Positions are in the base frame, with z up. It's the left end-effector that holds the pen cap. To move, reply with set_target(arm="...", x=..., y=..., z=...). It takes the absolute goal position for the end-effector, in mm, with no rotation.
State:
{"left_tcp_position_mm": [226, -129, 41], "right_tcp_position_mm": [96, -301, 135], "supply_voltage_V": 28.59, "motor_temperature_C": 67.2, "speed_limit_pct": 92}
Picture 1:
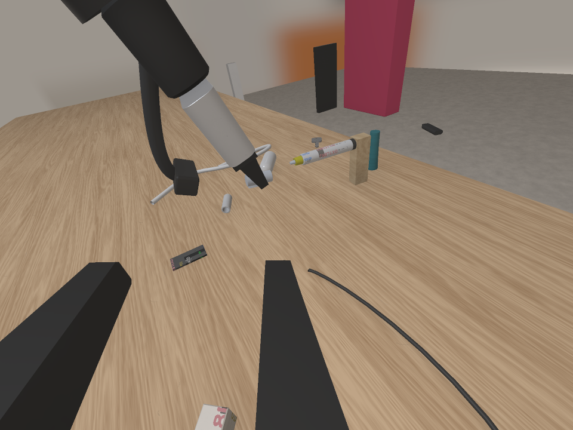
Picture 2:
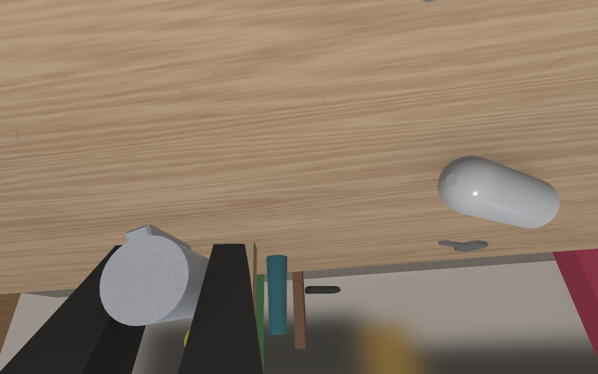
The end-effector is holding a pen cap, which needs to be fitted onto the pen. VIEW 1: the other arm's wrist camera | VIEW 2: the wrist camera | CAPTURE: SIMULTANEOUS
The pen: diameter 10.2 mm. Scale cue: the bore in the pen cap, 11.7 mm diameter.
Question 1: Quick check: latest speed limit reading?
92%
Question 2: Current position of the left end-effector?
[226, -129, 41]
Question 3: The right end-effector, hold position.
set_target(arm="right", x=96, y=-301, z=135)
